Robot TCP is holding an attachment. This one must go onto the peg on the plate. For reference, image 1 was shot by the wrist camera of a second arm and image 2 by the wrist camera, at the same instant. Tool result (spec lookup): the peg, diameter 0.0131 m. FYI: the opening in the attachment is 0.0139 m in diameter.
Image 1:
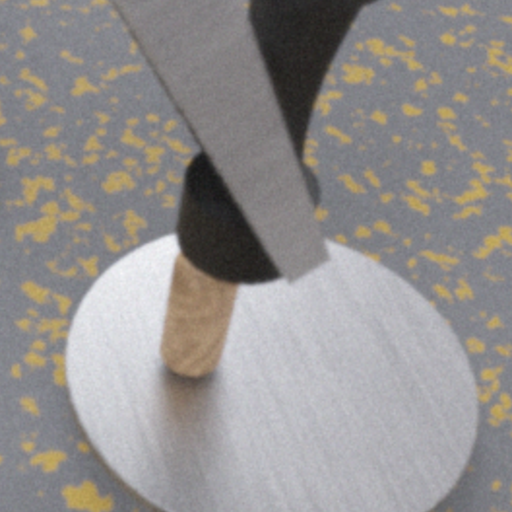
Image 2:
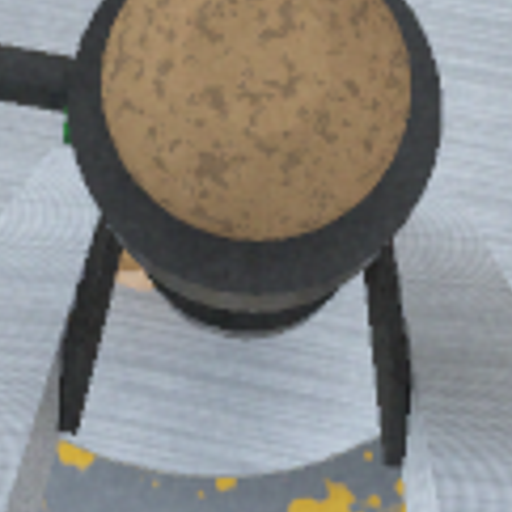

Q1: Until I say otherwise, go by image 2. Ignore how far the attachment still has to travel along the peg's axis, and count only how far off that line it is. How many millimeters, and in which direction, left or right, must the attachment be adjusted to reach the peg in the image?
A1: 12.0 mm, left
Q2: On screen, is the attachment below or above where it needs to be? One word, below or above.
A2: below
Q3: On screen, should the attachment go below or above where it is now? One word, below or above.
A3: above
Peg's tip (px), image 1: (209, 259)
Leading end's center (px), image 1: (239, 240)
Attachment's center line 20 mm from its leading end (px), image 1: (263, 135)
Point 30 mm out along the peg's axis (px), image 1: (239, 117)
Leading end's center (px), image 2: (245, 225)
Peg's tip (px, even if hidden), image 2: (130, 205)
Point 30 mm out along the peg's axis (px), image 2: (108, 158)
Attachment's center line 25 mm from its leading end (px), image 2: (247, 186)
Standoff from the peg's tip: 16.0 mm
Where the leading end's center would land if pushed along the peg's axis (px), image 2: (243, 244)
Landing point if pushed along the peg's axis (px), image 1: (222, 310)
